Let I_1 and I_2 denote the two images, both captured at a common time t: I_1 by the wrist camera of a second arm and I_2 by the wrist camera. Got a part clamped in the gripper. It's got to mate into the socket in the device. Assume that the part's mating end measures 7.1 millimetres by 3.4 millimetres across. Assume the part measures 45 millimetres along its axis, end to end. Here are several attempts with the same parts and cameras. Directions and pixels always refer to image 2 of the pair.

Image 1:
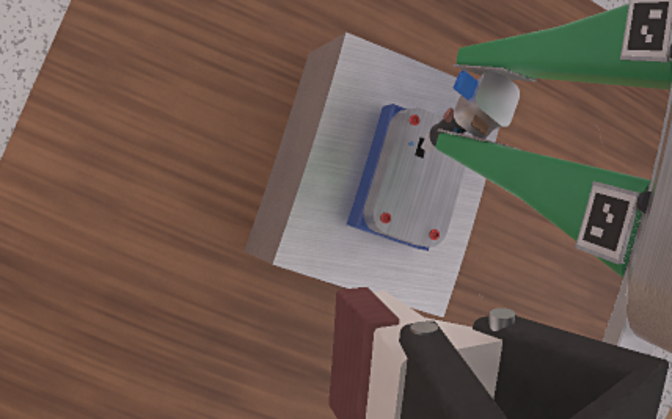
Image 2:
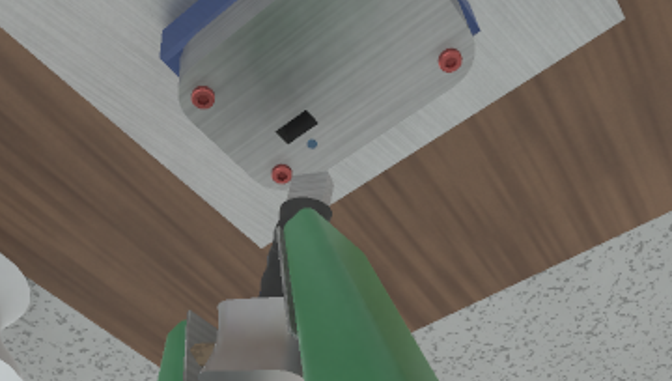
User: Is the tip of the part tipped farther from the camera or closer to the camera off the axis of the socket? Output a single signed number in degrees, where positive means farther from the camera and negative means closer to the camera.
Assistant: -9
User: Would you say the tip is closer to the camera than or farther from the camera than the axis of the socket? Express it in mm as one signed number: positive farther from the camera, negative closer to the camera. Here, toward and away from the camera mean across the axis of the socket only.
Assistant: 3
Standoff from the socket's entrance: 12 mm

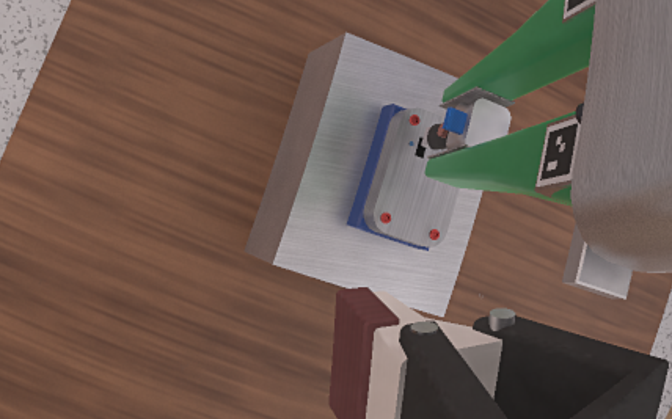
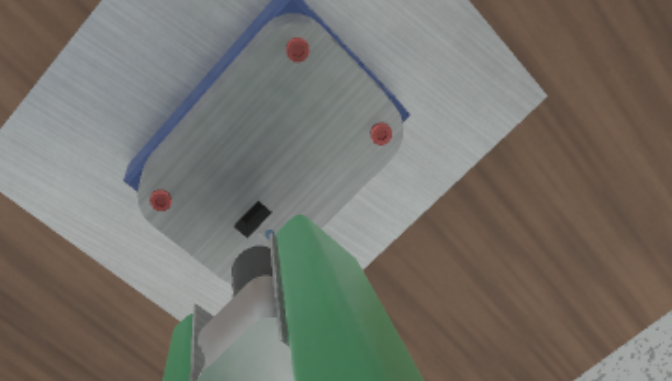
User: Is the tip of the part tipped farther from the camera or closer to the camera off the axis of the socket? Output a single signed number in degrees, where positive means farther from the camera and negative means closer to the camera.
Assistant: 0
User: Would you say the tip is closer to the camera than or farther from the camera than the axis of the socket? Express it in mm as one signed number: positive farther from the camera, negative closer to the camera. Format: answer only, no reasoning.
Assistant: 3
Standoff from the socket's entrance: 7 mm

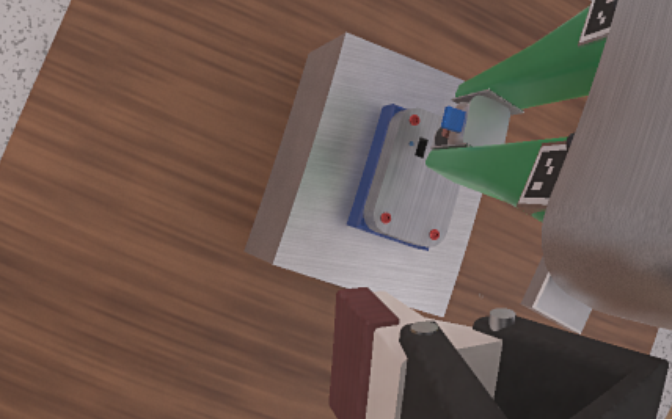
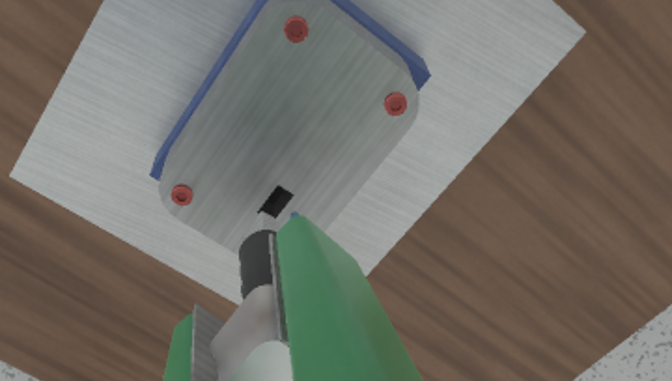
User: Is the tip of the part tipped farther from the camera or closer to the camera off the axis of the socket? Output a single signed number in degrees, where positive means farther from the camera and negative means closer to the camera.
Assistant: -4
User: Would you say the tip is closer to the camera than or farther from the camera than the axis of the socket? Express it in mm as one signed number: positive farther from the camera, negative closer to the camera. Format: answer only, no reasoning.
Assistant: 1
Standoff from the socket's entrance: 8 mm

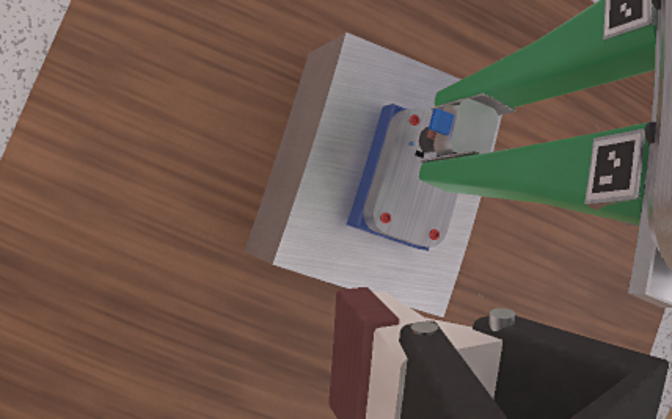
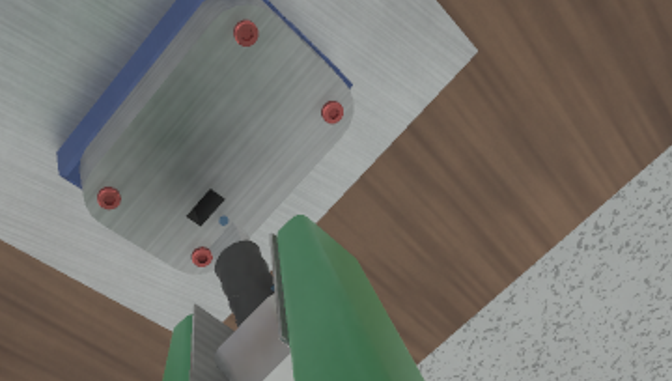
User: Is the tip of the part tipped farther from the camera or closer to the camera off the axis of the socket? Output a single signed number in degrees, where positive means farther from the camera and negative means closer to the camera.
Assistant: -3
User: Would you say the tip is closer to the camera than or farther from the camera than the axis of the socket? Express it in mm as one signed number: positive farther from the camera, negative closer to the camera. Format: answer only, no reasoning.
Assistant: 4
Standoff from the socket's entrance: 7 mm

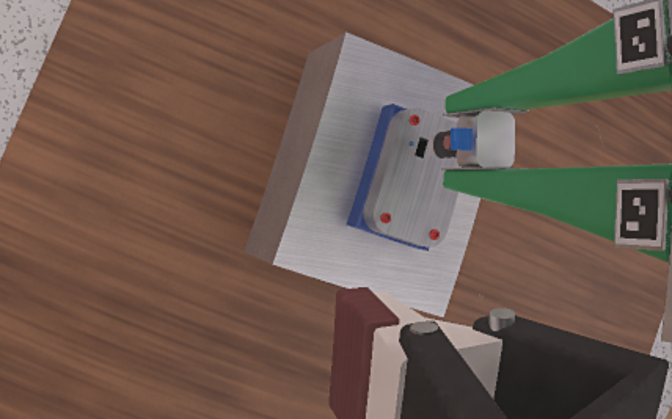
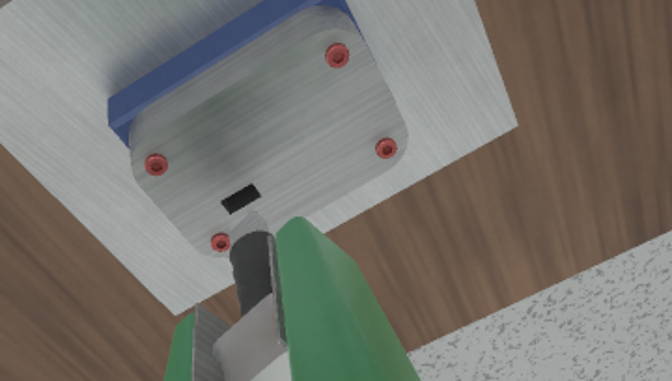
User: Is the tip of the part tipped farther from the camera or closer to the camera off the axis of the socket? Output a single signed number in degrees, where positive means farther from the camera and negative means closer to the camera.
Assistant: 1
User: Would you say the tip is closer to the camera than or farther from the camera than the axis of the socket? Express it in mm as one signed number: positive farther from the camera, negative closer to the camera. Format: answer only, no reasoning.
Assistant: 0
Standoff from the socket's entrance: 9 mm

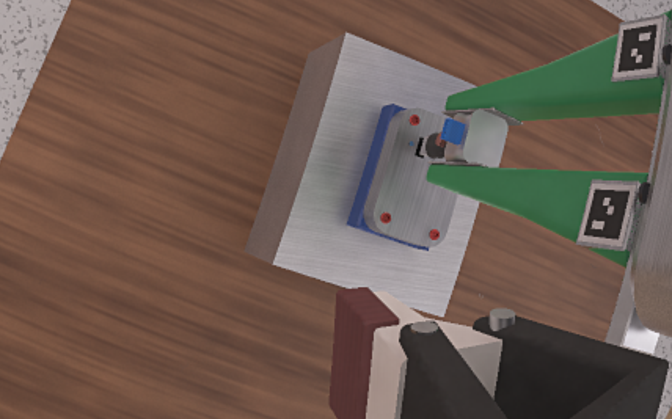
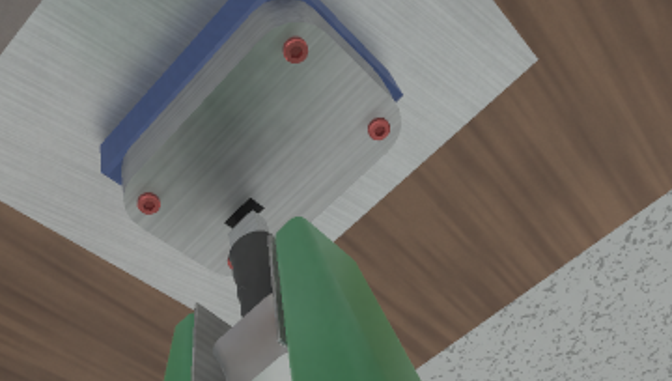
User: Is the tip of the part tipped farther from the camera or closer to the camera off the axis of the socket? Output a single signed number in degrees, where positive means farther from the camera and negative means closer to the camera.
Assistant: 0
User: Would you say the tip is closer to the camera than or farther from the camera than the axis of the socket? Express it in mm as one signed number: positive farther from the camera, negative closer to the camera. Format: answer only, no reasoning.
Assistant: 0
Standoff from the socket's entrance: 3 mm
